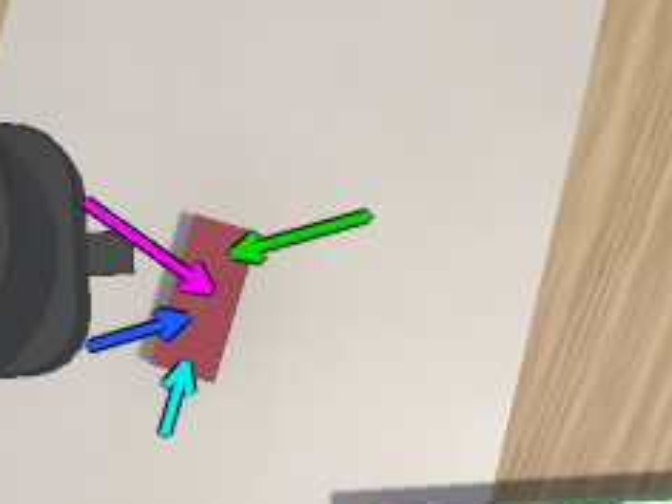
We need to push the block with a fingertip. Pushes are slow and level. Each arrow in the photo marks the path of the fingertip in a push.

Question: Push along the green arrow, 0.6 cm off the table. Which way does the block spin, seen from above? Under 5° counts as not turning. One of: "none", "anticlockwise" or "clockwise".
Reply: anticlockwise
